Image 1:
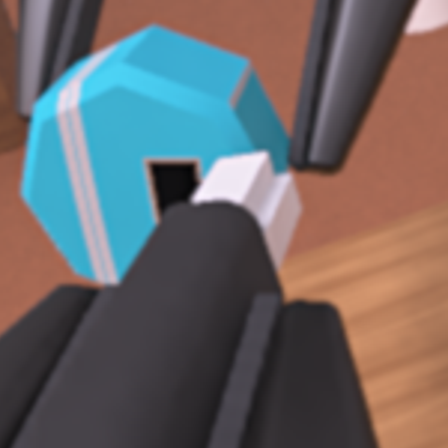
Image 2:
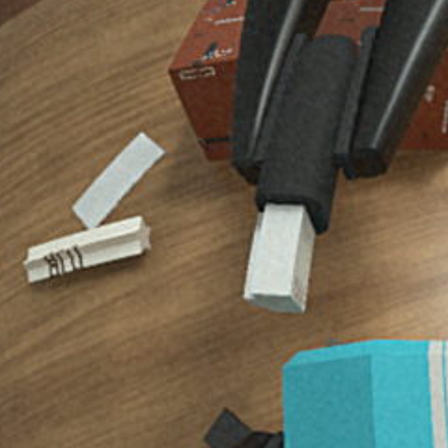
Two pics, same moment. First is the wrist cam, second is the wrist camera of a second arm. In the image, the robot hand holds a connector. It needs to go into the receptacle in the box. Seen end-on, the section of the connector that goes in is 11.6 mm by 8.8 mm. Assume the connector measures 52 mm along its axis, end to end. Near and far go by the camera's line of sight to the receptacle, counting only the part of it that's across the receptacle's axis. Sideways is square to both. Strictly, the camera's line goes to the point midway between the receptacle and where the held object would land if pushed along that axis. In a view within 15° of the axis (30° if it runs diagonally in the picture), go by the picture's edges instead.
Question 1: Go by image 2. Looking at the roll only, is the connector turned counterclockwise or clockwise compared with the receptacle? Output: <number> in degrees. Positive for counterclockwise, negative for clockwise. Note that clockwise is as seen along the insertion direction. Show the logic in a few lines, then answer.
Across its tip, its midline runs from x=254, y=302 to x=303, y=306
Matched to the receptacle, that would run from x=255, y=304 to x=302, y=304
So it's rolled about 11° counterclockwise
So: +11

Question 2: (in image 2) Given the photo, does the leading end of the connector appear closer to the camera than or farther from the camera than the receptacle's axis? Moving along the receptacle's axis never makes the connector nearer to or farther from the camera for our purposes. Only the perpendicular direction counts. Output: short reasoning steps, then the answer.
Image 2: tip at x=278, y=304, receptacle at x=366, y=362
Image 1: tip at x=256, y=195, receptacle at x=178, y=199
Let g be the gap along the axis, d the offset away from image 2's camera, and s the offset to the right in image 2
s ≈ -14.9 mm
In image 2 it looks 9.4 mm out along the axis: 0.99 g - 0.15 d - 0.01 s = 9.4
In image 1 it looks 8.7 mm across the axis (right is positive): 0.77 d - 0.63 s = 8.7
Solving: g = 9.2 mm, d = -0.9 mm
So: Closer

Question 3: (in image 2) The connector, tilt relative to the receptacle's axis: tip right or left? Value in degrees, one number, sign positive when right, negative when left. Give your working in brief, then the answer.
Tip at x=278, y=304
50 mm back along its center line: x=332, y=63
If it were straight, that would be at x=313, y=69
The difference has a component of 17.9 px right
At about 4.7 px/mm, that's 17.9 / 4.7 = 3.8 mm
Its rear end leans asin(3.8 / 50) = 4° that way, so its tip points left
So: -4

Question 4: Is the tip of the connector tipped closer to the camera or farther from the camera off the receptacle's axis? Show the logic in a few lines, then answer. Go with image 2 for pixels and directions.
Tip at x=278, y=304
50 mm back along its center line: x=332, y=63
If it were straight, that would be at x=313, y=69
The difference has a component of 8.6 px closer to the camera
At about 3.27 px/mm, that's 8.6 / 3.27 = 2.6 mm
Its rear end leans asin(2.6 / 50) = 3° that way, so its tip points farther from the camera
So: Farther
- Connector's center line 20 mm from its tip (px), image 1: x=210, y=289
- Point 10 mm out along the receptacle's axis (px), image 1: x=160, y=238
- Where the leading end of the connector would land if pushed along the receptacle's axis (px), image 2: x=276, y=360
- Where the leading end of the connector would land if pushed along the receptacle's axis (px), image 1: x=266, y=161

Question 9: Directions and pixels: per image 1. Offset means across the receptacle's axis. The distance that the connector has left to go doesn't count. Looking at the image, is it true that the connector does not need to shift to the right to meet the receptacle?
Yes

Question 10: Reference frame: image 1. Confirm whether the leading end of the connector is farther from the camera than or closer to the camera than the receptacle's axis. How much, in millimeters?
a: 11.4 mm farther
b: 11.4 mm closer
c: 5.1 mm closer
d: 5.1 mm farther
b

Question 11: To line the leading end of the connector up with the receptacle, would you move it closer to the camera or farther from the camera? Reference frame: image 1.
Farther
